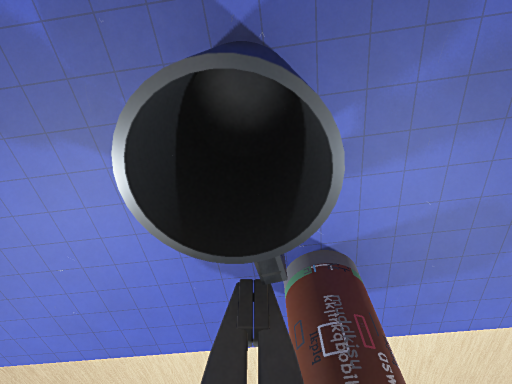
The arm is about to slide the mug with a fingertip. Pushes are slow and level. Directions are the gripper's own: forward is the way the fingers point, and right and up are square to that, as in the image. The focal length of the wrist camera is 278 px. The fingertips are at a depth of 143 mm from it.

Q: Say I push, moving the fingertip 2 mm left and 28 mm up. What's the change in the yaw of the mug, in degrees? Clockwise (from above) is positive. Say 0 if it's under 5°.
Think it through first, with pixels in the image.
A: The push goes from (253, 288) to (249, 246).
In the image, it goes mostly up.
The center of mass is at (243, 139). Projected to the push's height, it's at (239, 166).
The push's line passes through the center of mass.
Pushing up, through the center of mass, slides it with almost no turn.
Answer: 0

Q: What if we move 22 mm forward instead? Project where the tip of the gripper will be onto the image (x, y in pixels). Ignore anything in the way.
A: (253, 258)

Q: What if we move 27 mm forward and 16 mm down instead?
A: (253, 271)

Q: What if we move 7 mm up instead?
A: (253, 278)

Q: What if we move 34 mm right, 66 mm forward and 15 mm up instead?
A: (304, 197)

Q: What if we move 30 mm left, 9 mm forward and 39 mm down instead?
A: (204, 320)

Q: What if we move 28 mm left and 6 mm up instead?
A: (198, 278)

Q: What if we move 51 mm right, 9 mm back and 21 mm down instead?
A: (349, 330)

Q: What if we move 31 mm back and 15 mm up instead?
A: (253, 324)
